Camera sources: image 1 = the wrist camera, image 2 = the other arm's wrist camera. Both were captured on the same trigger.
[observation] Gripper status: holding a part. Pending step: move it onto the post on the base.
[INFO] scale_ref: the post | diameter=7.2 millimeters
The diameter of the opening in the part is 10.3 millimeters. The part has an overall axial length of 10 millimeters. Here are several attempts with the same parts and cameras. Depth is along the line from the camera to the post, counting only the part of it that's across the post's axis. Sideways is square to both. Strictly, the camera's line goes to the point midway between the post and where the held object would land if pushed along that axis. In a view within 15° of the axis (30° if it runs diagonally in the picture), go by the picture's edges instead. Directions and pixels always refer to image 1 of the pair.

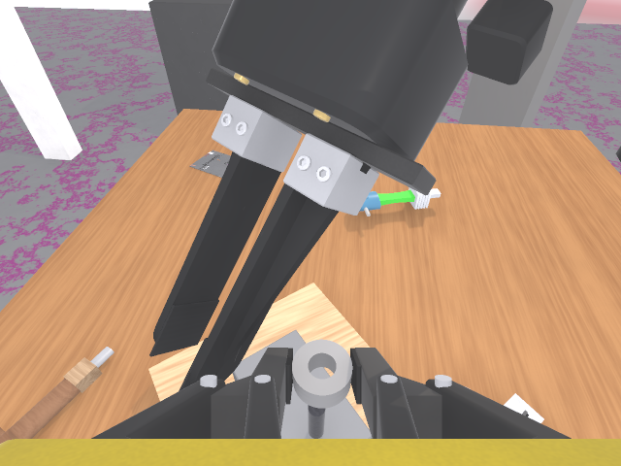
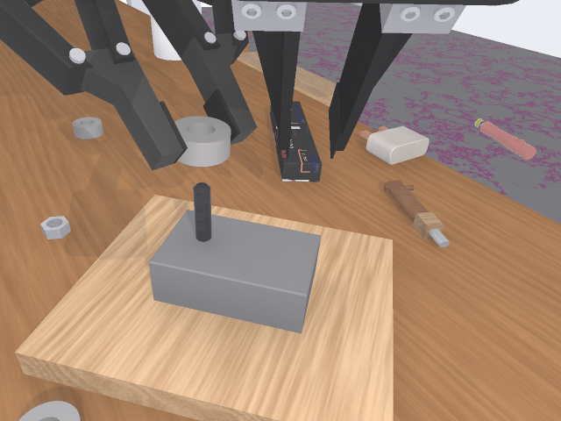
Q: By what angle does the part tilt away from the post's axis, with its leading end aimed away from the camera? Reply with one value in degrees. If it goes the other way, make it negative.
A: -2.8

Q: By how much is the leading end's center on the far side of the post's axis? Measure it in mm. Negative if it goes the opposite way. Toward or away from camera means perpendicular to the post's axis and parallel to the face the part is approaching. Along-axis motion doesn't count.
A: +3

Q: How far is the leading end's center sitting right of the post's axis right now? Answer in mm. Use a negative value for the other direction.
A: +2

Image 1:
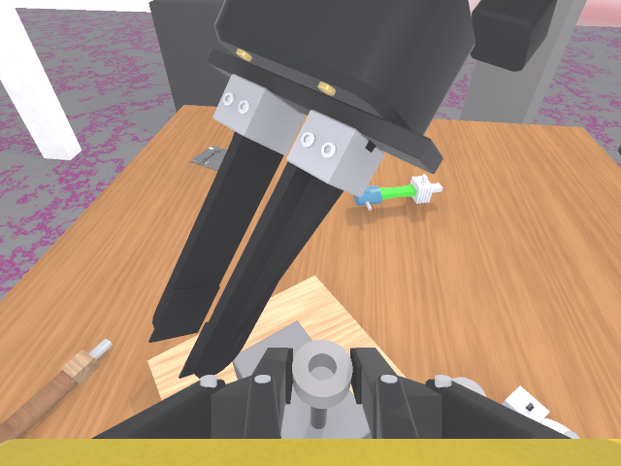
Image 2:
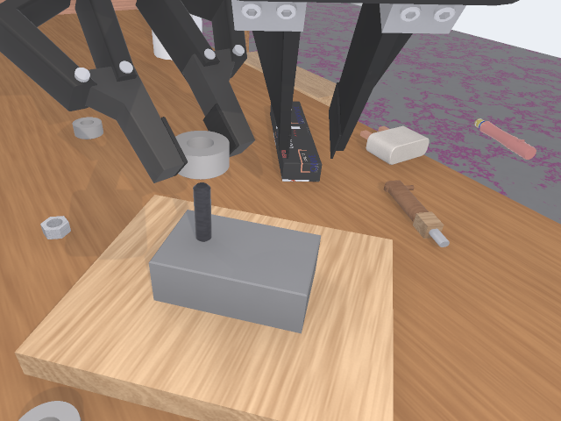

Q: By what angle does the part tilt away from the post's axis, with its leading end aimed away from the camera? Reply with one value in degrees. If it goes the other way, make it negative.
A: -0.1

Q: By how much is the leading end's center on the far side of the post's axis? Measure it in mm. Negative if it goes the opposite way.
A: +1

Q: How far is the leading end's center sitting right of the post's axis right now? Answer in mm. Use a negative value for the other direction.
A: +1

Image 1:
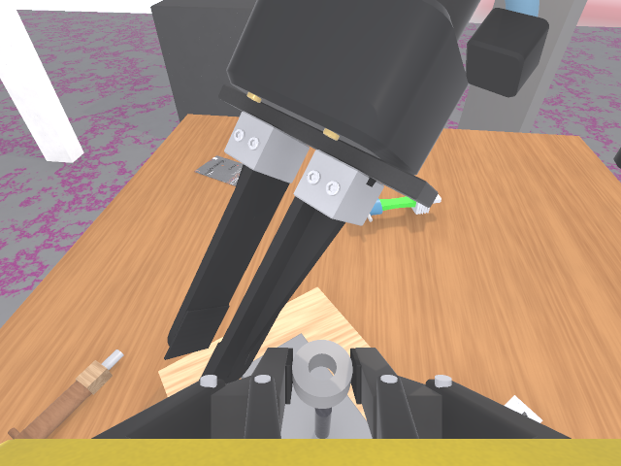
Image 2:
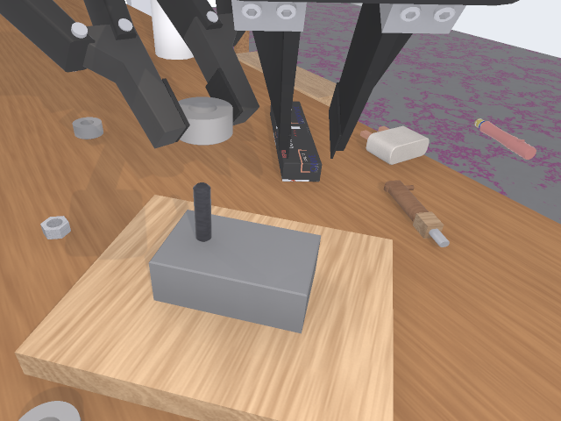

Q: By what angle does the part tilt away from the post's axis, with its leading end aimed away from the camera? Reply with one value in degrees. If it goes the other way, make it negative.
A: -0.1

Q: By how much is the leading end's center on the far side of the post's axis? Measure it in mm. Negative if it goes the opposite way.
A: +1

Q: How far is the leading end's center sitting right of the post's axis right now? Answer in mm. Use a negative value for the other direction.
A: -1

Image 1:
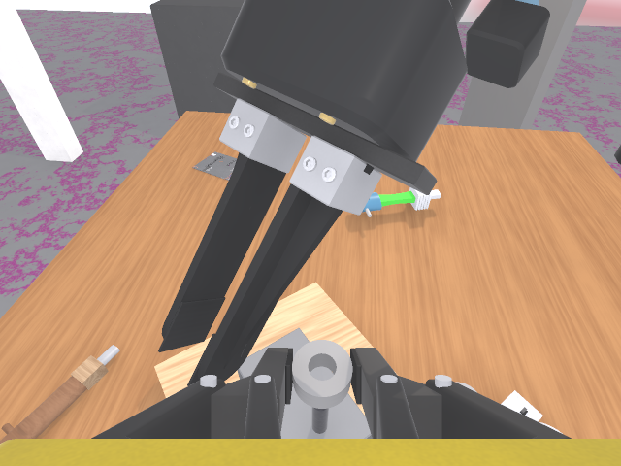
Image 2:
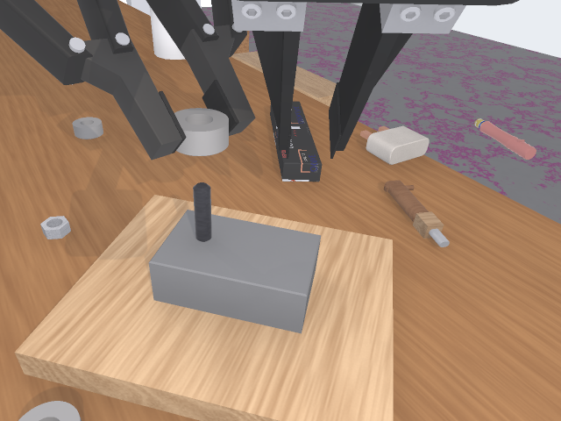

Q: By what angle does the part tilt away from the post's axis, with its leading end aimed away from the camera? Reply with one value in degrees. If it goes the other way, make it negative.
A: 0.0

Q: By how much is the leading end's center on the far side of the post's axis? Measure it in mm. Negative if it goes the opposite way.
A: 0

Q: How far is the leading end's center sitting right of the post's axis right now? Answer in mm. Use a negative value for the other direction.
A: 0

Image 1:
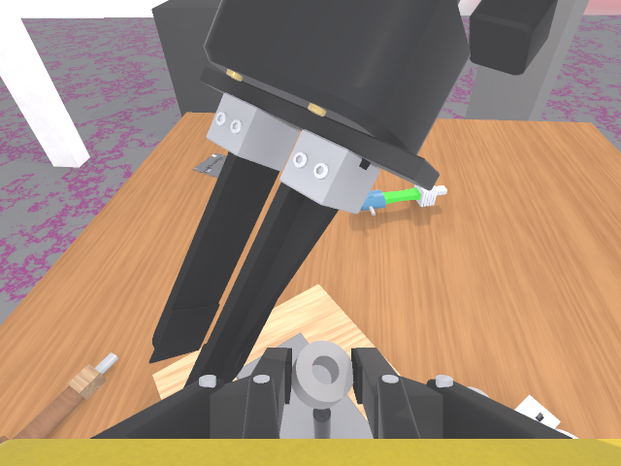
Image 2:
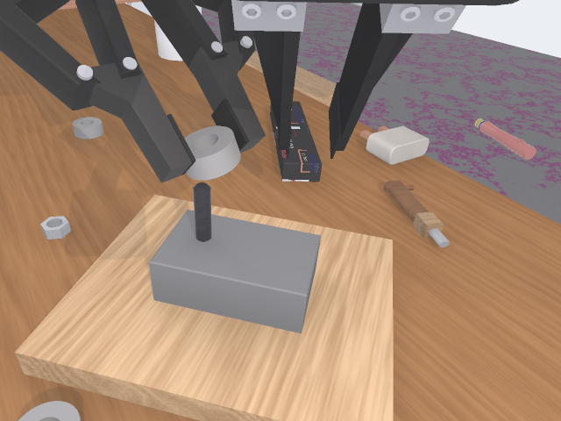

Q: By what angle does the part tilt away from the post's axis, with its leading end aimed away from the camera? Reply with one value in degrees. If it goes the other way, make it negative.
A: +8.0

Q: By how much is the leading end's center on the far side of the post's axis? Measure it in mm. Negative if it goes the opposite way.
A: +7

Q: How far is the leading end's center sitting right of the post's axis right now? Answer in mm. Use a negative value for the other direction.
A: -1

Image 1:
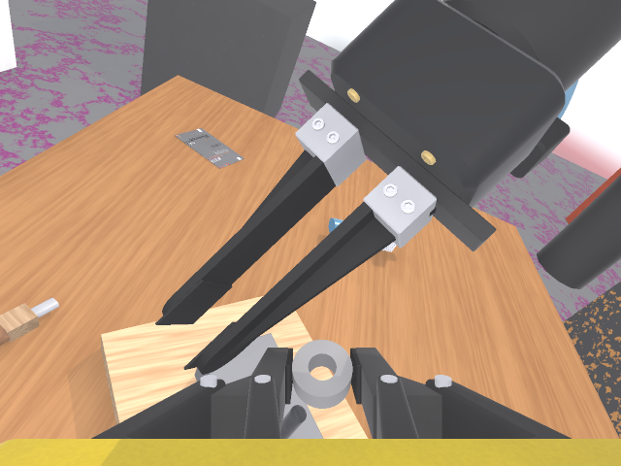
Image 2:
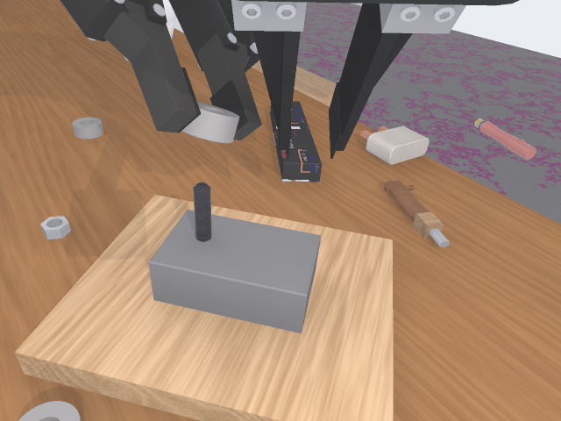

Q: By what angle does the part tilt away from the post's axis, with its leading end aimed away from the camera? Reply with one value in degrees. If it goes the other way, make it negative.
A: +14.7

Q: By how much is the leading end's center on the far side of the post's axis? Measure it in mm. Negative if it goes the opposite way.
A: +2
